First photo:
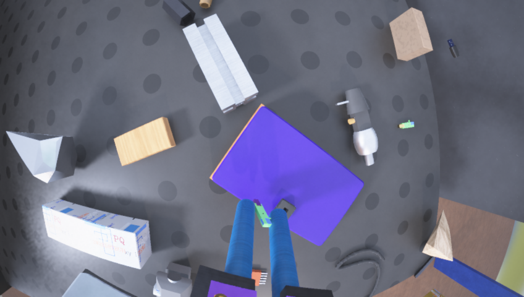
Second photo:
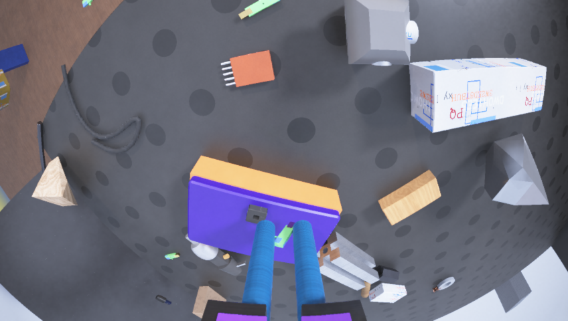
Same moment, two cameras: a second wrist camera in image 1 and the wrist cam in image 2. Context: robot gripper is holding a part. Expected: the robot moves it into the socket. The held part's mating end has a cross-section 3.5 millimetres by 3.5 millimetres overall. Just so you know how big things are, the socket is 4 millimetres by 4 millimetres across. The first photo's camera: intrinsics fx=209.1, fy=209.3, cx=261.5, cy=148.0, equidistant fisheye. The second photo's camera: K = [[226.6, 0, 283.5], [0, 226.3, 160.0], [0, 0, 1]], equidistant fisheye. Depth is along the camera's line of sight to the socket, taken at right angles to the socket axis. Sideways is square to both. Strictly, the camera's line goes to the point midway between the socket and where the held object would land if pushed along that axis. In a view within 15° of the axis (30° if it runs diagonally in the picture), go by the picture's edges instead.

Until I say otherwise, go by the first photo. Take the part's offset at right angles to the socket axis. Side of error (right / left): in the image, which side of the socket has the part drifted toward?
Left
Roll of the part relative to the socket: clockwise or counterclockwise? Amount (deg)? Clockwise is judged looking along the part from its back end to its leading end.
Unclear from this view: somewhere between 9 degrees counterclockwise and 59 degrees counterclockwise. A closer look or another angle would help.
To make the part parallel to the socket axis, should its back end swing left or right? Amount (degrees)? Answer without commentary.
4 degrees left
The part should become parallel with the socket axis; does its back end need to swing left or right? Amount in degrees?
4 degrees left
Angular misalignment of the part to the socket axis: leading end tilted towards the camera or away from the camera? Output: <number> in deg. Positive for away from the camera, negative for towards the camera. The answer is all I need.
-25
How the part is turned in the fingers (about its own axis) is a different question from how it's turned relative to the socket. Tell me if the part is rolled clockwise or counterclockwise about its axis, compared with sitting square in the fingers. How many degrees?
Unclear from this view: probably between 16 degrees clockwise and 34 degrees counterclockwise. I'd look again from closer, or from another side.
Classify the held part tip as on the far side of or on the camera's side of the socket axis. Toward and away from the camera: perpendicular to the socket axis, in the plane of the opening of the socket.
Camera's side
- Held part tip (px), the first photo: (255, 200)
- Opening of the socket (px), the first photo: (285, 210)
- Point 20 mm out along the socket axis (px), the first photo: (291, 220)
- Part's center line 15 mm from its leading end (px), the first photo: (261, 214)
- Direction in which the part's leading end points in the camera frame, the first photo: [-0.32, -0.40, 0.86]
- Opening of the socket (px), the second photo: (256, 217)
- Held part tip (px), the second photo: (292, 224)
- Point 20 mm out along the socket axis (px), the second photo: (252, 240)
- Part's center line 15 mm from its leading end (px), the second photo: (284, 235)
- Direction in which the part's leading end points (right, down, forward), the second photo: [0.35, -0.24, 0.91]
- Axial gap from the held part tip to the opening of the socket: 4 mm
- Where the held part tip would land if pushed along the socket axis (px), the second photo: (292, 220)
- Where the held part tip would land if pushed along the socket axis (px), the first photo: (254, 199)
